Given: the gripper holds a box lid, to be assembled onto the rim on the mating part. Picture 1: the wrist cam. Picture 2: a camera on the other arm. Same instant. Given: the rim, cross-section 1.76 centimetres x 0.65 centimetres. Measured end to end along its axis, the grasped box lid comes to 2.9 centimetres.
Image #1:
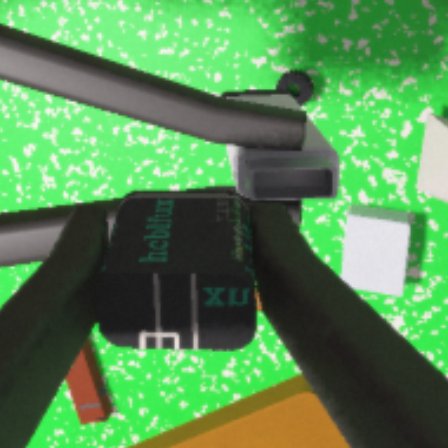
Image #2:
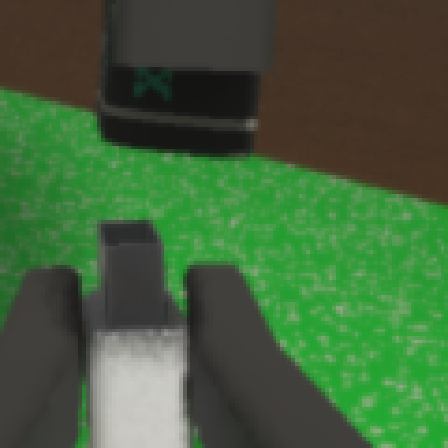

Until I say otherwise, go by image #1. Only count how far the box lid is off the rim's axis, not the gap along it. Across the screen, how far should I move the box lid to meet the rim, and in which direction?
22 mm to the right
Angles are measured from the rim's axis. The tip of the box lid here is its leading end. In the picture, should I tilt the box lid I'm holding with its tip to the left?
Yes
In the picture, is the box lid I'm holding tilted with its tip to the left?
No
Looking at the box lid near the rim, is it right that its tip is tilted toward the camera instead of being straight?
Yes
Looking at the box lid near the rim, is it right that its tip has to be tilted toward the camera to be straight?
No
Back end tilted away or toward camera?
away
